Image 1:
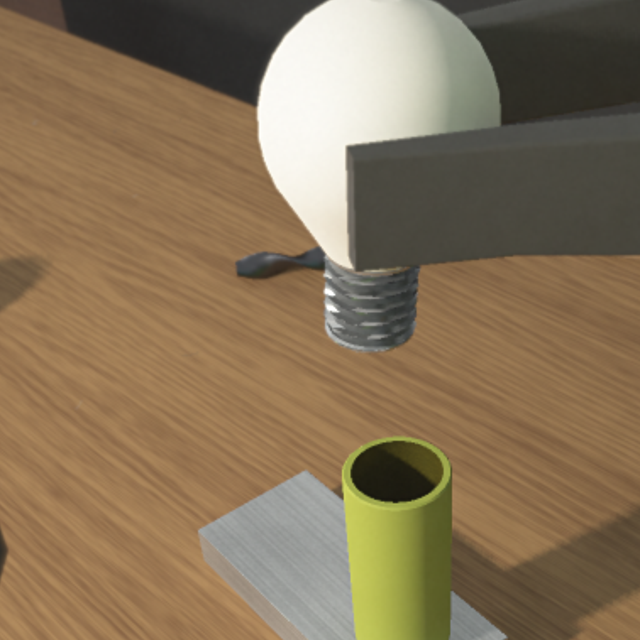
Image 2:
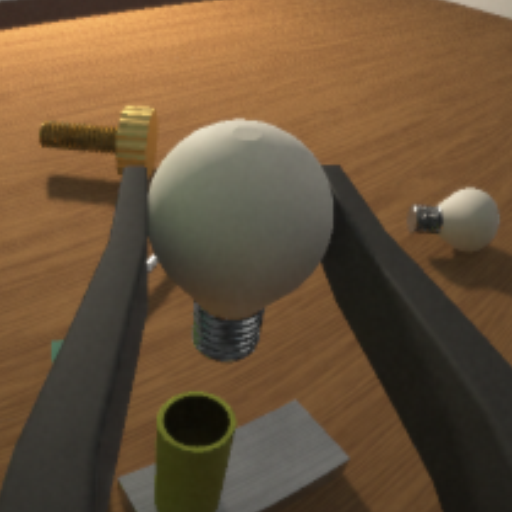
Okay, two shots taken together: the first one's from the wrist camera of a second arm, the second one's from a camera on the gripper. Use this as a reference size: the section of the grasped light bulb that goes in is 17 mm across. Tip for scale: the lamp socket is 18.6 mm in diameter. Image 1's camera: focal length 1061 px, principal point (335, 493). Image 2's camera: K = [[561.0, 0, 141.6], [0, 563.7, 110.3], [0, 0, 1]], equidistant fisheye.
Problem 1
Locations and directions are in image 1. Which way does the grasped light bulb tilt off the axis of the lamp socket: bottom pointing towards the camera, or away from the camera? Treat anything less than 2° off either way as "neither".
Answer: neither

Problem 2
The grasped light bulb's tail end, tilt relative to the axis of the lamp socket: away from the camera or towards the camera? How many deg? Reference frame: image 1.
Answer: 0°

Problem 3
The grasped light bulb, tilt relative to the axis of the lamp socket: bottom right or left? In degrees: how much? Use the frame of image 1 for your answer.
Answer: left, 5°

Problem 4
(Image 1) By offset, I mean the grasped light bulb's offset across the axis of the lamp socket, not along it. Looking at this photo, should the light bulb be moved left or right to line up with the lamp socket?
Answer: It should be moved right.

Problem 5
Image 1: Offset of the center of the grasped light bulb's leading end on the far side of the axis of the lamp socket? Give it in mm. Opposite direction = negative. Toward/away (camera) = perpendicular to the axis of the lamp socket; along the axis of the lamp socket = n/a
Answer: +5

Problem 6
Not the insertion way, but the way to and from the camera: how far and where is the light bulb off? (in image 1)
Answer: 5 mm too far from the camera
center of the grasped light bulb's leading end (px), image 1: (369, 328)
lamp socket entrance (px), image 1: (396, 470)
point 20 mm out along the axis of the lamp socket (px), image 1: (393, 391)
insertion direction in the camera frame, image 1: [0.07, 0.73, 0.68]
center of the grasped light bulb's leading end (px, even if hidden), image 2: (225, 337)
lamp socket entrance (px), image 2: (196, 420)
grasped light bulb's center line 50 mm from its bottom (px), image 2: (244, 168)
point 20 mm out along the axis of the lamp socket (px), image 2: (201, 375)
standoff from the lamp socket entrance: 31 mm
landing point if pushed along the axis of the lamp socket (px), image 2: (214, 411)
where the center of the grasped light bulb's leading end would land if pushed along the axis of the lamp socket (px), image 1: (376, 456)
